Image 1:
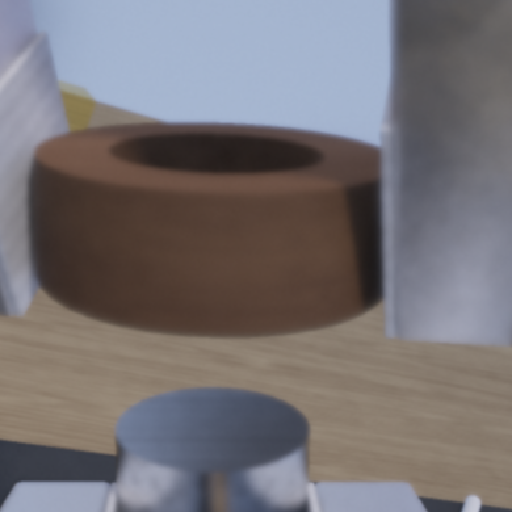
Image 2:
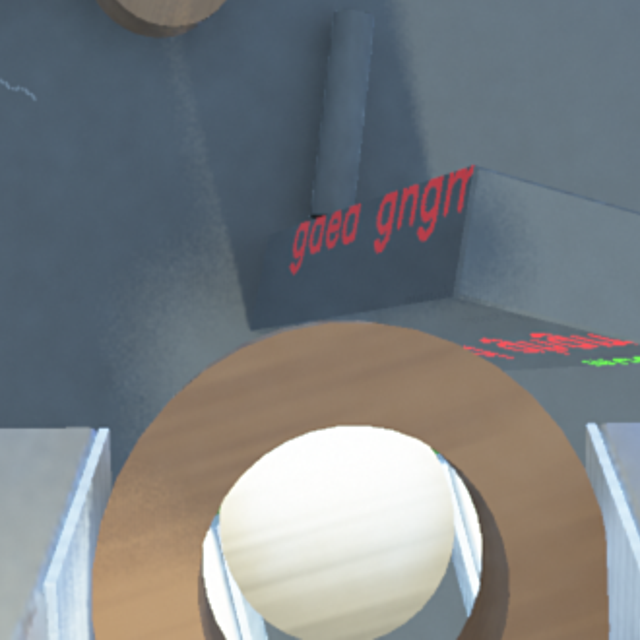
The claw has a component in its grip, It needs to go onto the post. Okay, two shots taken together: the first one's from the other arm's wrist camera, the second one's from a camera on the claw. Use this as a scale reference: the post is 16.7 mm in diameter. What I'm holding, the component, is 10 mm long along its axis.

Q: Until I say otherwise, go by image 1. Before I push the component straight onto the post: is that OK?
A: Yes. It's lined up and straight, so slide it straight on.
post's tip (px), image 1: (212, 426)
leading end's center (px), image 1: (212, 274)
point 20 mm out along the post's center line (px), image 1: (212, 199)
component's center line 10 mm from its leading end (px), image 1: (216, 155)
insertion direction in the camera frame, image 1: [0.00, 0.97, 0.25]
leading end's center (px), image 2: (343, 555)
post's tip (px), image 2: (337, 521)
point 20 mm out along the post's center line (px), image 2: (345, 569)
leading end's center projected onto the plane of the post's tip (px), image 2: (338, 524)
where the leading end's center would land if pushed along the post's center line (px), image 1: (212, 427)
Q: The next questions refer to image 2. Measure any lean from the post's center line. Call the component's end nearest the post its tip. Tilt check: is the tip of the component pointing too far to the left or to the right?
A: left
